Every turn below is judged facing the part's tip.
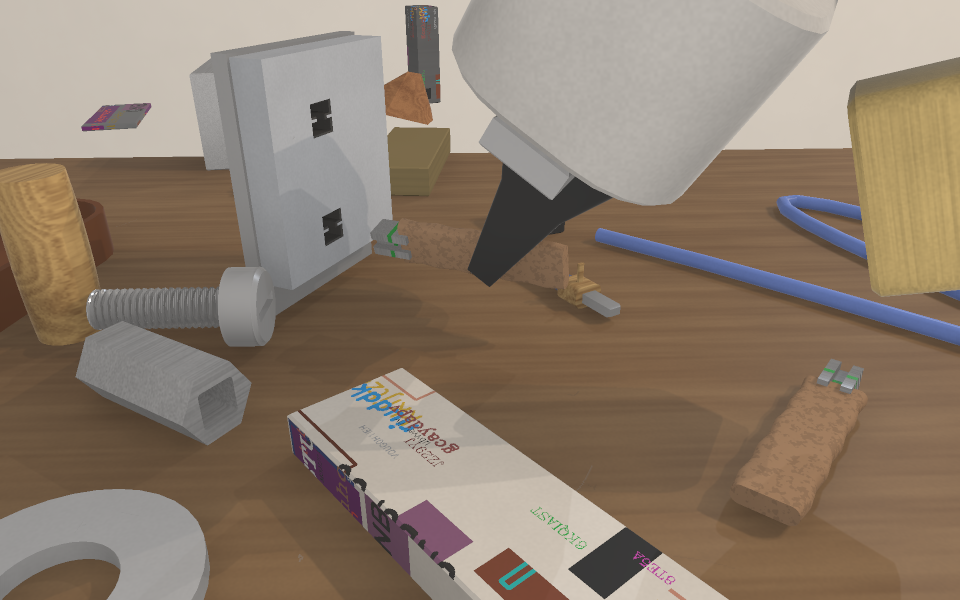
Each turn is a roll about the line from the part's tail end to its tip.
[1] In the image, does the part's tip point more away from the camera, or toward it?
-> away
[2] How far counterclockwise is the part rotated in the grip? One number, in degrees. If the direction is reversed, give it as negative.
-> -9
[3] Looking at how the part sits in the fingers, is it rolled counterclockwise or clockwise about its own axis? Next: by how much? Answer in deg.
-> clockwise, 9°
